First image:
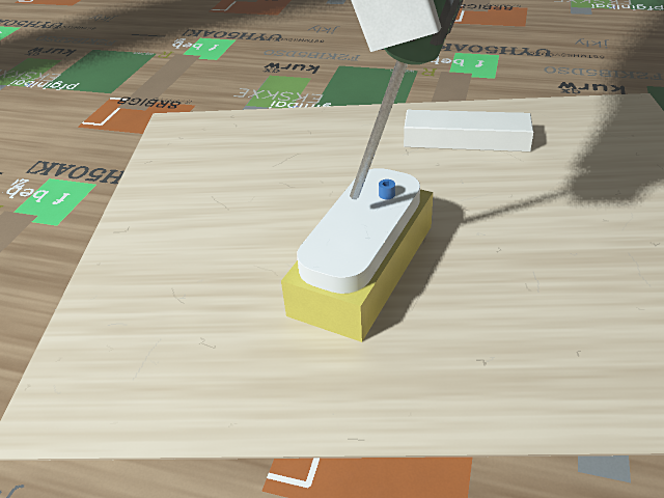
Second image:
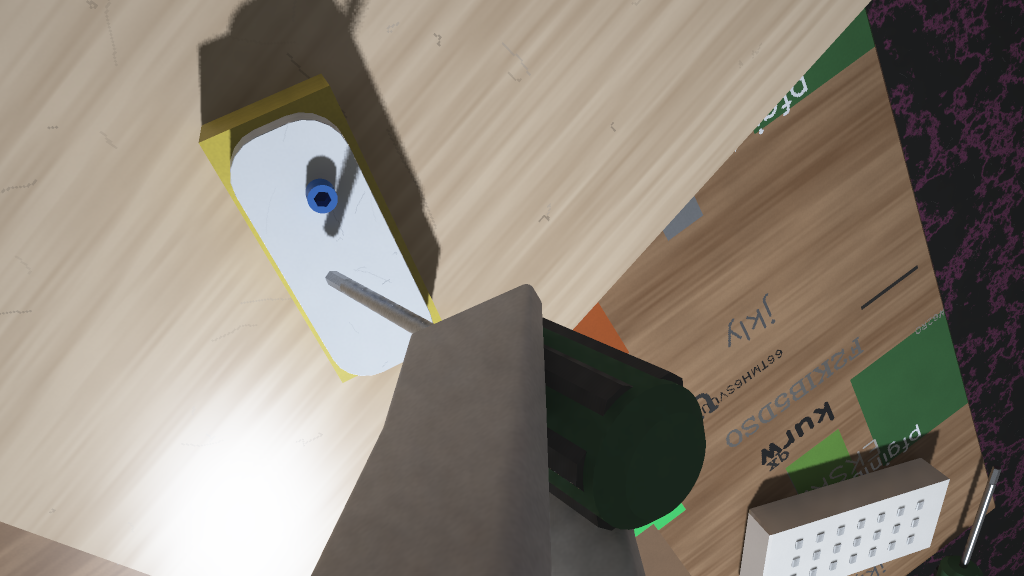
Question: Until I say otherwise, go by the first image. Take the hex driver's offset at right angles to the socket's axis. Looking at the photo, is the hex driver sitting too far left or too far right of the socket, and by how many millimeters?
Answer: Too far left, 14.3 mm
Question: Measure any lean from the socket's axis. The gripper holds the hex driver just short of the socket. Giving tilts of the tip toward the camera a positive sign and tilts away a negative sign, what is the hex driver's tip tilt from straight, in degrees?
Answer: -7°
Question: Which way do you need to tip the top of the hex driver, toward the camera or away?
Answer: away
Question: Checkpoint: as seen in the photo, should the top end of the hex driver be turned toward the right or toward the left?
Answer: left
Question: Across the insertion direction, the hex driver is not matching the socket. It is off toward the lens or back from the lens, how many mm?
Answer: Toward the lens, 14.1 mm.
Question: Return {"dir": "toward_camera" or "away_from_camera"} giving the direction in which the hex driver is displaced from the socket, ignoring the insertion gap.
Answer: {"dir": "toward_camera"}
